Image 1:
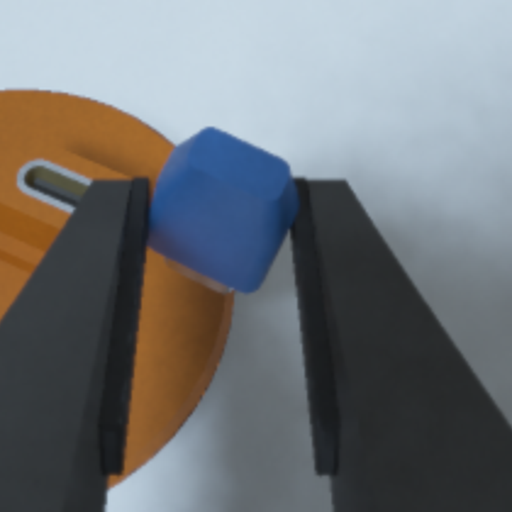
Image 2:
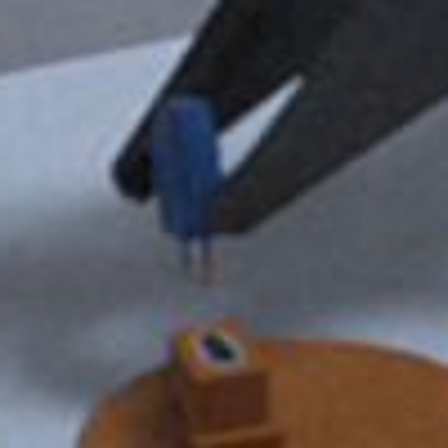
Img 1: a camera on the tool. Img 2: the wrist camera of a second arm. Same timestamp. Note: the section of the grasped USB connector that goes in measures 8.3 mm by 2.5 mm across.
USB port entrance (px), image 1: (59, 187)
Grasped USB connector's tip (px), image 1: (199, 272)
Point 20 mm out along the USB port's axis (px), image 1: (36, 84)
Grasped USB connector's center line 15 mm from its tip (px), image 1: (221, 212)
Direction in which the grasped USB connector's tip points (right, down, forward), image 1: [-0.16, 0.54, 0.83]
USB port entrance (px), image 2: (217, 348)
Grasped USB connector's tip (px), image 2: (198, 281)
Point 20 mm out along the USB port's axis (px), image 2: (209, 200)
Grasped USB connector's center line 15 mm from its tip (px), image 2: (188, 176)
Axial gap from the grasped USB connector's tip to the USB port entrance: 1 mm
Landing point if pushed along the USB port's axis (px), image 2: (199, 287)
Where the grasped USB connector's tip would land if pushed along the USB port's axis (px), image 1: (199, 275)
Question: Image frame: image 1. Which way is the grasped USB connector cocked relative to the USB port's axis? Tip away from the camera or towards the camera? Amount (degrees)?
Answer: 6 degrees away
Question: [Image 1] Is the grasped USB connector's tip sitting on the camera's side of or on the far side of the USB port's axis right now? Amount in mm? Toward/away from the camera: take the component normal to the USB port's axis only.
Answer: 14 mm to the camera's side
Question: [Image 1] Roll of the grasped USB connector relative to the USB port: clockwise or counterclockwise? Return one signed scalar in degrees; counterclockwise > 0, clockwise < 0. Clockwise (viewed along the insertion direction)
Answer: 2
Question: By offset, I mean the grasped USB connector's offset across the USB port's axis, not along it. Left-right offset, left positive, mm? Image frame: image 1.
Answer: -14 mm
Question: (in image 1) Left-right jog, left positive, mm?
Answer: 14 mm
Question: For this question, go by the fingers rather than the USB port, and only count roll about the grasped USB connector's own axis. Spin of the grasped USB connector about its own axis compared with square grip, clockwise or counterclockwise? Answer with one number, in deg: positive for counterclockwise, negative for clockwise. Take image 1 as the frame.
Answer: -24
